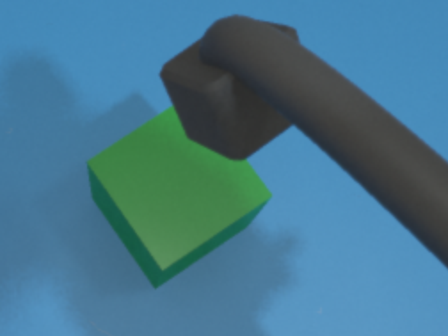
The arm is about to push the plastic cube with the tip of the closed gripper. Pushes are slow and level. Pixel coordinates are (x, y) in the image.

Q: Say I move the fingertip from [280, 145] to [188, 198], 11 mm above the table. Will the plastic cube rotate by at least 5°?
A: No
